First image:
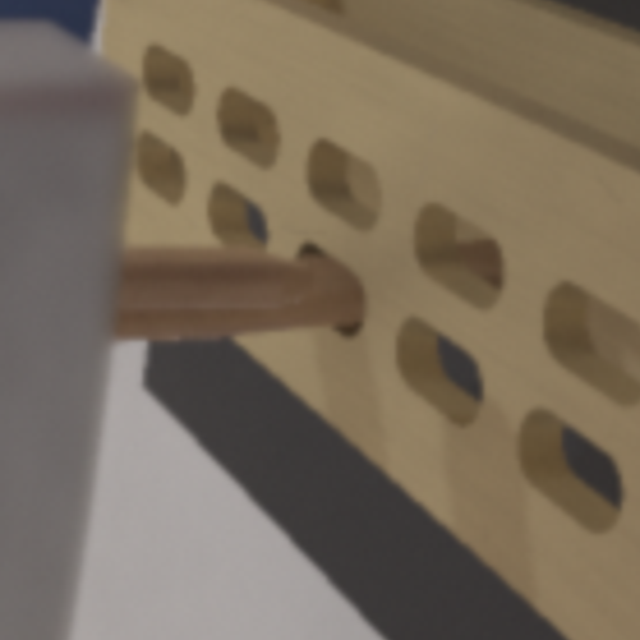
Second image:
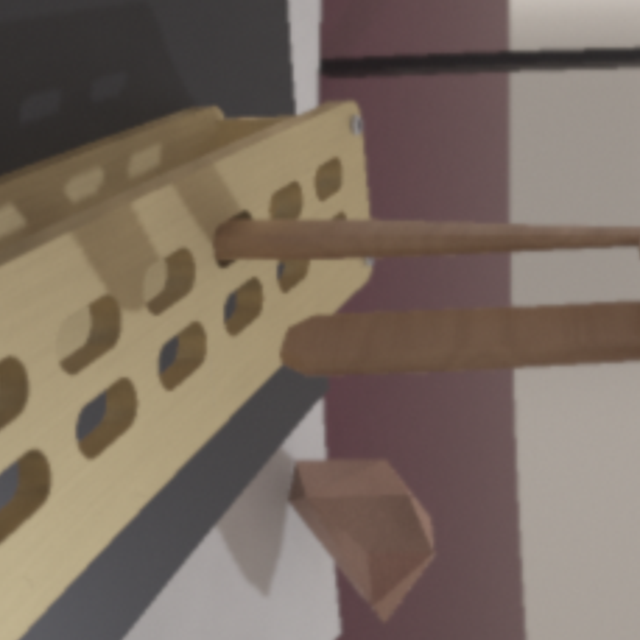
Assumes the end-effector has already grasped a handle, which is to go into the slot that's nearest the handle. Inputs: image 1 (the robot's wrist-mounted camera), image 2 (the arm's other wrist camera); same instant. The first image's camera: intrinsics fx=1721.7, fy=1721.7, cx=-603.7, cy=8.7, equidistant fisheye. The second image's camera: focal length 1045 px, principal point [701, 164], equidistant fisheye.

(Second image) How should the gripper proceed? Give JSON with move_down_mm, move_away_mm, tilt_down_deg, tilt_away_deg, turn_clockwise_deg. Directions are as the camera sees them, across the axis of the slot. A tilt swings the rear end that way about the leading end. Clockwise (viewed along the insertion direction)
{"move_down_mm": 2.2, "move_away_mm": -1.4, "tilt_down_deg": 3, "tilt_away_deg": -9, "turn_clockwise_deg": 12}
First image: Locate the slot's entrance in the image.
[457, 255]
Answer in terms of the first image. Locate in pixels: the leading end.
[299, 276]
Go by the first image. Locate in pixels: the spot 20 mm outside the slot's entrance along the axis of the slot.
[285, 271]
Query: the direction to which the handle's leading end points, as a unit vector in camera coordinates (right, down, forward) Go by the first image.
[0.99, 0.02, -0.16]
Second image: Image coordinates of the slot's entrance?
[183, 355]
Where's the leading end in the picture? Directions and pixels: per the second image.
[285, 345]
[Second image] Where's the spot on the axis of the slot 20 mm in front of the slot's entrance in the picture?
[299, 360]
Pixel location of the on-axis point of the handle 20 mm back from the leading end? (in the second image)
[416, 340]
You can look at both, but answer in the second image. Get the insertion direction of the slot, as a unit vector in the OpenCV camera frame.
[-1.00, 0.02, 0.02]
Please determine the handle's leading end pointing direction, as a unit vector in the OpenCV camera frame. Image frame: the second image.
[-0.99, 0.04, -0.14]
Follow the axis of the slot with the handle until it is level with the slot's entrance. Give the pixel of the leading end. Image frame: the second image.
[187, 341]
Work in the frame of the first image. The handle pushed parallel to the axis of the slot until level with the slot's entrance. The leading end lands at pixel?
[443, 262]
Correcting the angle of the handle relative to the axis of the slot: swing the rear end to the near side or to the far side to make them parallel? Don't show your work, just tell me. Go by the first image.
near side
